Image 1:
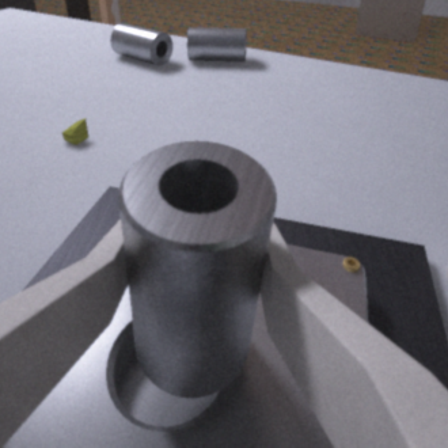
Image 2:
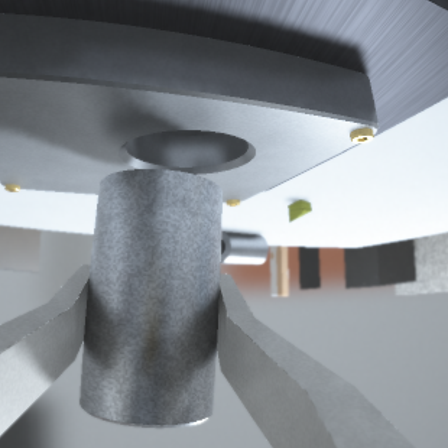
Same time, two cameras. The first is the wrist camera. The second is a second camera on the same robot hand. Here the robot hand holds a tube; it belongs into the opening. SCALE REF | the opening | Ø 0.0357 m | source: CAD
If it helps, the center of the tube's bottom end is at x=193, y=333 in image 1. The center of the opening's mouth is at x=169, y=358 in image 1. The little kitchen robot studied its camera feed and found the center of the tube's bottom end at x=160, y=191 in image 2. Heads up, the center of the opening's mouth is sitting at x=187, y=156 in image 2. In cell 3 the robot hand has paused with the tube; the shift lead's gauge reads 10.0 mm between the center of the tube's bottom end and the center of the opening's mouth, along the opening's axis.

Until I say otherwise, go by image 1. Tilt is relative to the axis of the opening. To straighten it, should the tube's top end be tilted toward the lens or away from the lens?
Away from the lens, 5 degrees.
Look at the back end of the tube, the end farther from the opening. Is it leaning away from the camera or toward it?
Toward it
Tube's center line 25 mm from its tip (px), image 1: x=194, y=284
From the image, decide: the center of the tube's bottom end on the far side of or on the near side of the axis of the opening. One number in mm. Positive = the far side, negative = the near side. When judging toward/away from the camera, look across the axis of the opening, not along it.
+1
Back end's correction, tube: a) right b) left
b
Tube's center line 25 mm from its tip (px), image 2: x=154, y=278
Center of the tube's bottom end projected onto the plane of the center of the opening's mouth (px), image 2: x=161, y=157
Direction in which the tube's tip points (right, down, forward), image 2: [0.06, -0.94, 0.35]
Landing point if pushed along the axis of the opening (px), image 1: x=194, y=352
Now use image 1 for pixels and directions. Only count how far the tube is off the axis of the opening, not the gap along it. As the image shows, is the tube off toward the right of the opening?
Yes
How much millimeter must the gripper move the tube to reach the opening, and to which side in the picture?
8 mm to the left
